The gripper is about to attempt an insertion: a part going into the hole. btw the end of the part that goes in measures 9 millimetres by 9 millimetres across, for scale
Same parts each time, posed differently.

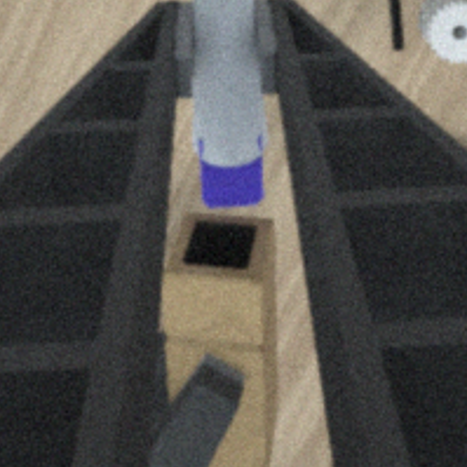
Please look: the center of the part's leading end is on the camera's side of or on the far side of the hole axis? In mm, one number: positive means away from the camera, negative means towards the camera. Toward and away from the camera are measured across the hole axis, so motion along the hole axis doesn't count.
7.5
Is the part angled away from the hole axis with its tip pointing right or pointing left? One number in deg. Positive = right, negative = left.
1
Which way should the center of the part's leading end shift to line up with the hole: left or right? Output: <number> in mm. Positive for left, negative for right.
2.1
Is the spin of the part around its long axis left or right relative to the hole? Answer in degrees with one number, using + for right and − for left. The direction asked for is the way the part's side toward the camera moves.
12

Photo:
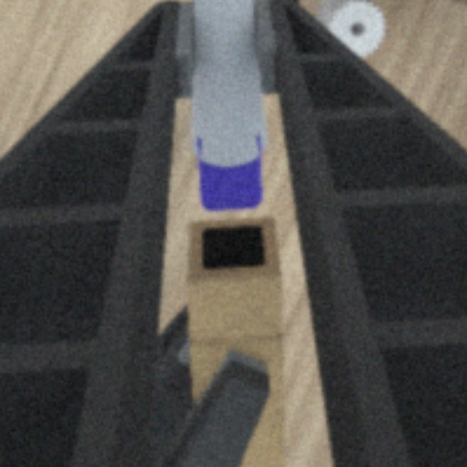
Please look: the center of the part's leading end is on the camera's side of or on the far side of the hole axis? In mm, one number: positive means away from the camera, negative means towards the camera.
0.0
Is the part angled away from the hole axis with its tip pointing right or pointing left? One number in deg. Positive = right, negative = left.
0
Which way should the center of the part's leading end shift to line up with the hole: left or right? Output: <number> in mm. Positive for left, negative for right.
0.0
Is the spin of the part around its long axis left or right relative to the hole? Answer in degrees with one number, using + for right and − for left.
0

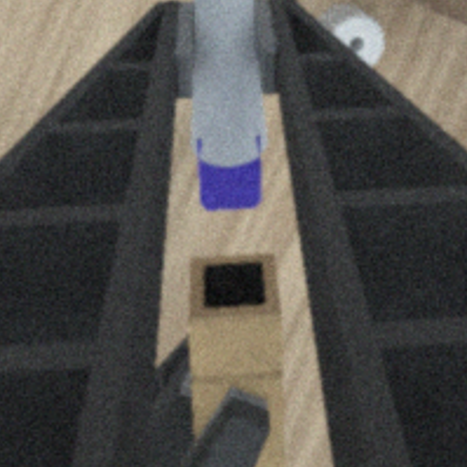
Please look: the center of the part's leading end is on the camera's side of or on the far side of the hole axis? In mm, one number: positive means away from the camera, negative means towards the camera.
0.0
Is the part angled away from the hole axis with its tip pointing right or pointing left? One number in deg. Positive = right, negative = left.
0
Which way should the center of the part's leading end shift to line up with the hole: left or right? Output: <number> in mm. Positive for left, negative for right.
0.0
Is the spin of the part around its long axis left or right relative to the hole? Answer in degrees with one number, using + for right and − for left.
0

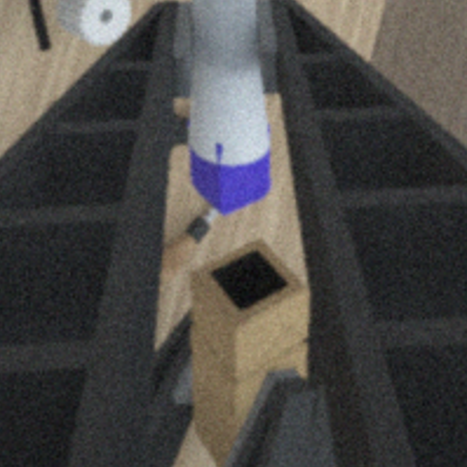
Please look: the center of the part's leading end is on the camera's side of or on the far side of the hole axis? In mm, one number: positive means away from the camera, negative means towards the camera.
-2.0
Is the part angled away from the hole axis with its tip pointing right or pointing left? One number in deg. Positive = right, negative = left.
2
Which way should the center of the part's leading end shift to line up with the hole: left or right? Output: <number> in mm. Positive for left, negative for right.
-2.9
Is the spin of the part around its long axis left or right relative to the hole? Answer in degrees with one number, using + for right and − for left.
1

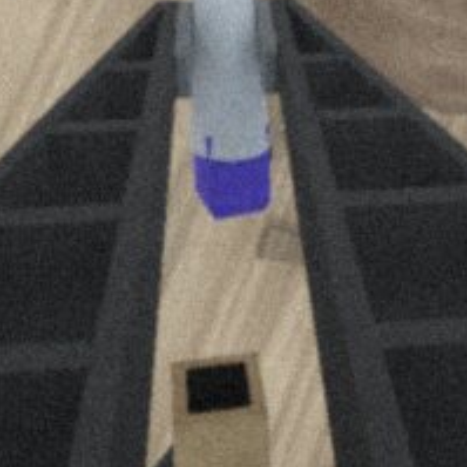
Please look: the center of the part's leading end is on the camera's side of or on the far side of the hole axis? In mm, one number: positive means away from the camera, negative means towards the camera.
-2.1
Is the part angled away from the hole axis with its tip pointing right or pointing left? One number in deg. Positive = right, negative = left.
0
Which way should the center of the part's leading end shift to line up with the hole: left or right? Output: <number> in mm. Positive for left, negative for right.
3.4
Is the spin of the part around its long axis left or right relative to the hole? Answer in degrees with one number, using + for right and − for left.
13

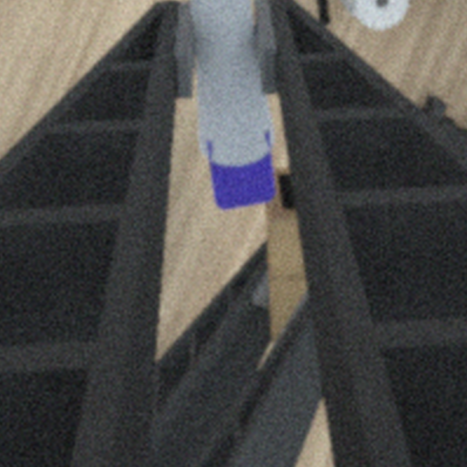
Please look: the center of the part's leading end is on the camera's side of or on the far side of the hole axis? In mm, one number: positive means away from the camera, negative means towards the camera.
-7.0
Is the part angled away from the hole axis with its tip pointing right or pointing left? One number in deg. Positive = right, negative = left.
3
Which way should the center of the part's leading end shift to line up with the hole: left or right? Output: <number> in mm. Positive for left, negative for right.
-10.3
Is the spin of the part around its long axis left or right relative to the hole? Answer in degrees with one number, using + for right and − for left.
4
